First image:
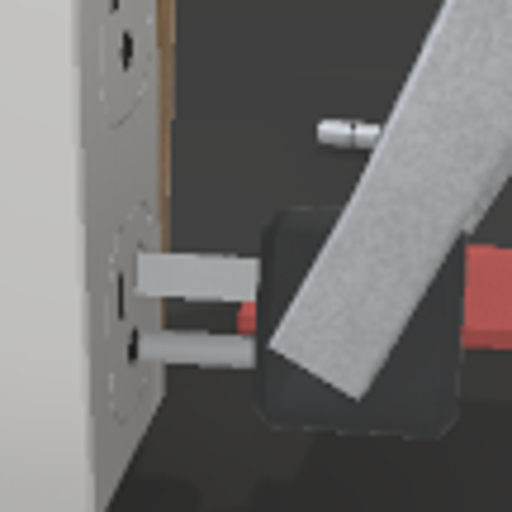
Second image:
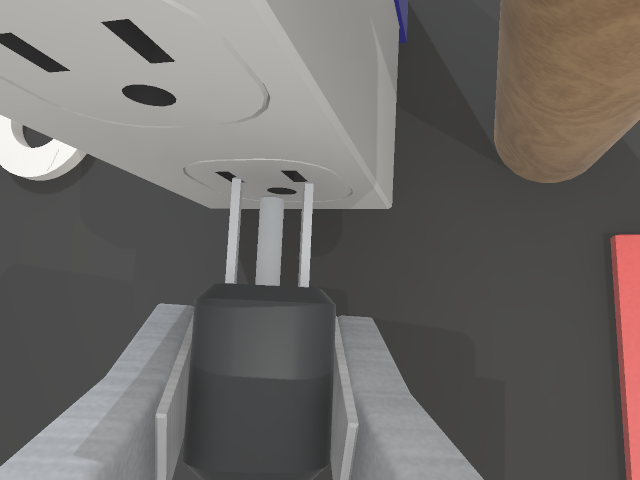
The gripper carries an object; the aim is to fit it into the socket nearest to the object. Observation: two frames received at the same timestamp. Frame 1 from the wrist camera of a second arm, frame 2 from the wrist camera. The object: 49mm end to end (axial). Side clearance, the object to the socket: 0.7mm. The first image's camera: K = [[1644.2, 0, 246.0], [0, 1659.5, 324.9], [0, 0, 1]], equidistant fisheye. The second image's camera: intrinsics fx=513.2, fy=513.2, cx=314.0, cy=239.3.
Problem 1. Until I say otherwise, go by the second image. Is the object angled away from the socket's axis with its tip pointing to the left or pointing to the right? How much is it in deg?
left, 1 degree
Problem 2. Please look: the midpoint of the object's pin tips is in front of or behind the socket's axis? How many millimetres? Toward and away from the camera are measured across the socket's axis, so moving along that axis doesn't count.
in front, 1.0 mm
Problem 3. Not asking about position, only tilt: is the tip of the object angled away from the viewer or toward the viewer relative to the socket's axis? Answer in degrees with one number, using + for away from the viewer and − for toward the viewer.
1
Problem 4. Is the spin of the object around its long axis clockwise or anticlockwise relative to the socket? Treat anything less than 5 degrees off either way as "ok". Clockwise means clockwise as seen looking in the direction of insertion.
clockwise
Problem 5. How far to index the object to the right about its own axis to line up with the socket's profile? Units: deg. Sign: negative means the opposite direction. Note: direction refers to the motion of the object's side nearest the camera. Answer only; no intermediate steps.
-21
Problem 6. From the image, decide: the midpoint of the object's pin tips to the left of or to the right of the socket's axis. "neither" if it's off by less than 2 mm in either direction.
neither
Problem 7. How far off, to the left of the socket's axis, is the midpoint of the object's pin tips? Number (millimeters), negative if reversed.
-0.3
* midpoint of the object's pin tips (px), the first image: (142, 306)
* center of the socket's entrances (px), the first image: (132, 312)
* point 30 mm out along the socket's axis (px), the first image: (326, 326)
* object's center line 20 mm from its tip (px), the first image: (271, 314)
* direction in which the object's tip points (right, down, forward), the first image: [-0.99, -0.07, 0.14]
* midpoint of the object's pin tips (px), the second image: (272, 190)
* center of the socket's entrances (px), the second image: (271, 183)
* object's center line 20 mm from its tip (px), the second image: (266, 295)
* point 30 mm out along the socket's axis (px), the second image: (260, 341)
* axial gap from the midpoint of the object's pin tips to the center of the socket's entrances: 1.5 mm
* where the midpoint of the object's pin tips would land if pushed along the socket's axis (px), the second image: (273, 182)
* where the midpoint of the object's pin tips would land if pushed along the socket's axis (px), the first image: (133, 305)
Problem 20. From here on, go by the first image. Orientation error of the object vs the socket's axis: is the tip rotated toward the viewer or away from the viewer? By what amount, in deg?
toward, 1 degree
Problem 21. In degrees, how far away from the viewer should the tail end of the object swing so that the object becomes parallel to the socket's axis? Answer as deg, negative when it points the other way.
-1
